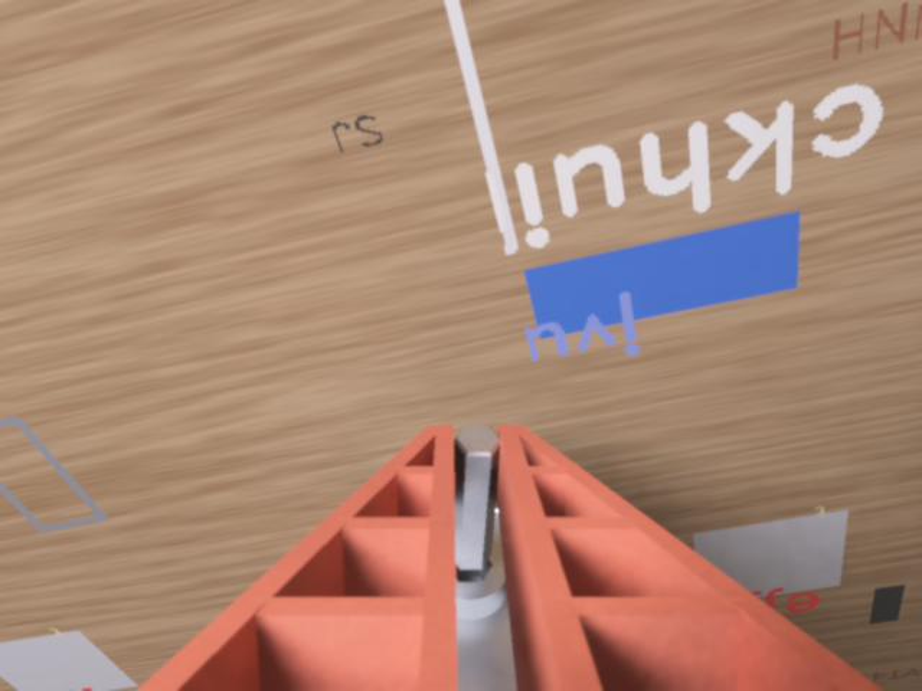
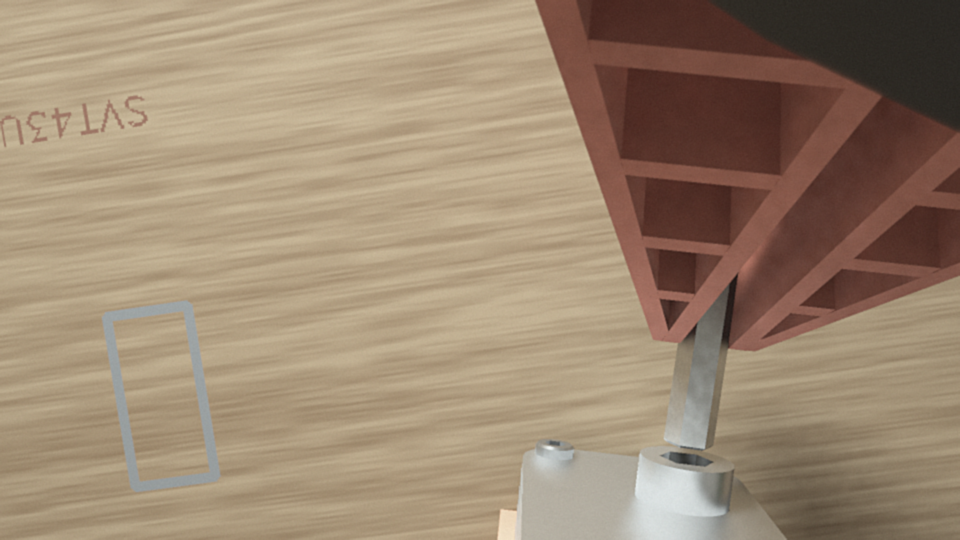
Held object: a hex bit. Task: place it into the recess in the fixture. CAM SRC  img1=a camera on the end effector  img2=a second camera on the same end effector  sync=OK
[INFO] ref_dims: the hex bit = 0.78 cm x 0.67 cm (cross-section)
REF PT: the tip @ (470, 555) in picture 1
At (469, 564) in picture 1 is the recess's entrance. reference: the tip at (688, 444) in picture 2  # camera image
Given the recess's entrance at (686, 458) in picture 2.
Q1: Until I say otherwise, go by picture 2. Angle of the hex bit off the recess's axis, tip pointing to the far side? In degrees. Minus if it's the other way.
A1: 0
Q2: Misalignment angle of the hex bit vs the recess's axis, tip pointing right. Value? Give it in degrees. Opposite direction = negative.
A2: -1
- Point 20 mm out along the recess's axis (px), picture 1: (471, 496)
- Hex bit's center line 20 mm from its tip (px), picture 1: (475, 485)
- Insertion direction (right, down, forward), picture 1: [0.00, 0.75, 0.66]
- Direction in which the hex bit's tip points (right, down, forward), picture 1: [-0.03, 0.76, 0.65]
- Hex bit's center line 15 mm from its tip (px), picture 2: (702, 350)
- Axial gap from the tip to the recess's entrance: 2.1 mm
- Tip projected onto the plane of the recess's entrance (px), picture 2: (686, 457)
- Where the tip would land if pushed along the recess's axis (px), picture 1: (470, 561)
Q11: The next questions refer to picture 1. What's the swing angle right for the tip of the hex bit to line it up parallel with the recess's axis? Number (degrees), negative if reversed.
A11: 1
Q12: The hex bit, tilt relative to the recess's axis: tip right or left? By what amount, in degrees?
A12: Left, 1°
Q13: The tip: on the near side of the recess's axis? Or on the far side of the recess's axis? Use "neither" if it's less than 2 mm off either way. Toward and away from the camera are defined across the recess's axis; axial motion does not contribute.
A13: neither
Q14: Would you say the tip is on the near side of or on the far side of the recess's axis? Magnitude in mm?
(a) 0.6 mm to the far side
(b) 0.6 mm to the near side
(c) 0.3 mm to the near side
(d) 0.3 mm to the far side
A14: a
